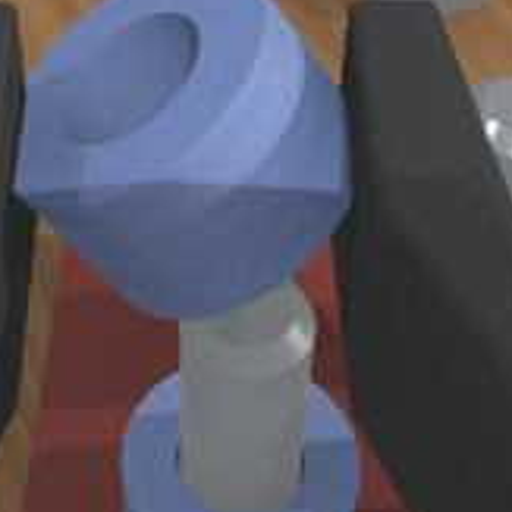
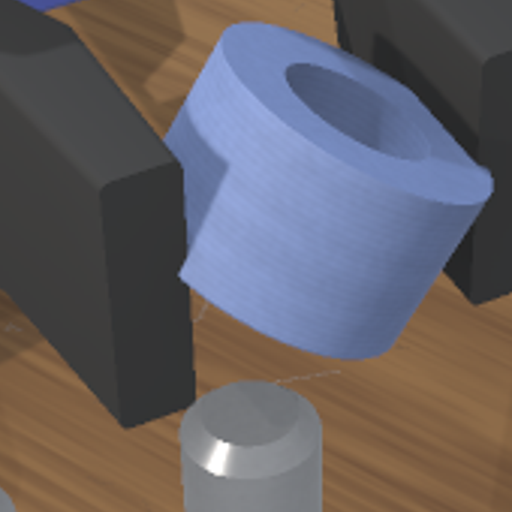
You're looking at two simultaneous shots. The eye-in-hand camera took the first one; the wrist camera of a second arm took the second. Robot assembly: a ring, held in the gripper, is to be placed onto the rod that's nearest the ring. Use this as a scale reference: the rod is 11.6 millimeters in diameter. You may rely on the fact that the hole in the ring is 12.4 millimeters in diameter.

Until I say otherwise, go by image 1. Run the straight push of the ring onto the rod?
Not yet. Tilt the ring's back end 33 degrees right, pivoting on its lower end. Move the ring 1.6 mm right. Then push it straight on.
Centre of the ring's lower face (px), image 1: [233, 193]
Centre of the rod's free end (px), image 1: [248, 308]
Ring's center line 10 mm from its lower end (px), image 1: [161, 114]
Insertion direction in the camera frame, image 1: [0.03, 0.76, 0.65]
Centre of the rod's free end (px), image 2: [249, 413]
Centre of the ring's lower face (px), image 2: [263, 268]
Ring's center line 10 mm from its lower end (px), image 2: [328, 160]
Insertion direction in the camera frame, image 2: [0.07, 0.68, 0.73]
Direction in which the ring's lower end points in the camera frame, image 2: [-0.45, 0.73, 0.51]
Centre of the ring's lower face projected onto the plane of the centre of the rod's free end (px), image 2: [268, 407]
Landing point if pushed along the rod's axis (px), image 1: [229, 307]
